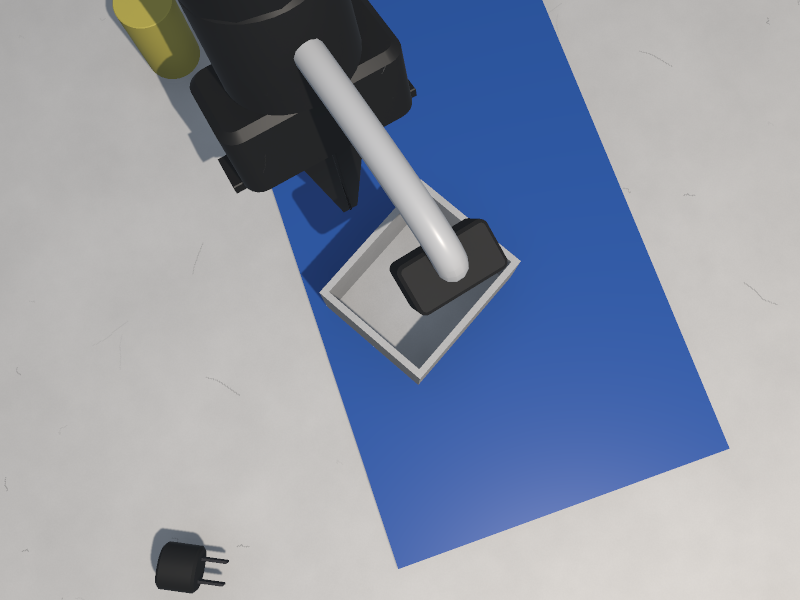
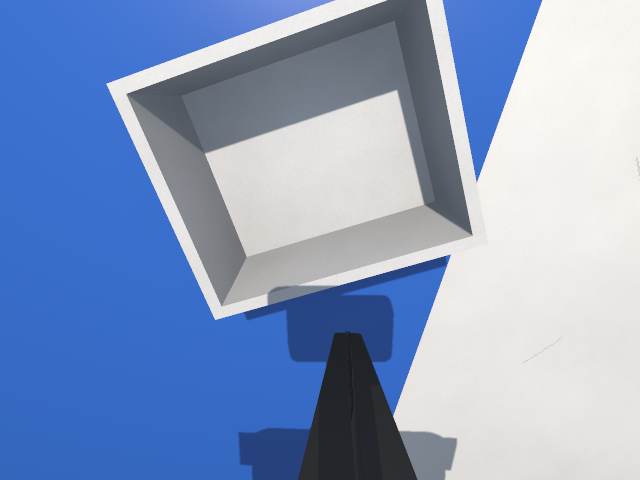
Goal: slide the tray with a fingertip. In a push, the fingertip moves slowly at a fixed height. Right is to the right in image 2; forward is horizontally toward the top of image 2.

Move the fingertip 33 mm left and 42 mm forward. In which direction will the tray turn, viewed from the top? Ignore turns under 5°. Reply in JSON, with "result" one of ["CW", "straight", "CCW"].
{"result": "CW"}

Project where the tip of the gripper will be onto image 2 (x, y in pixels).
[247, 226]
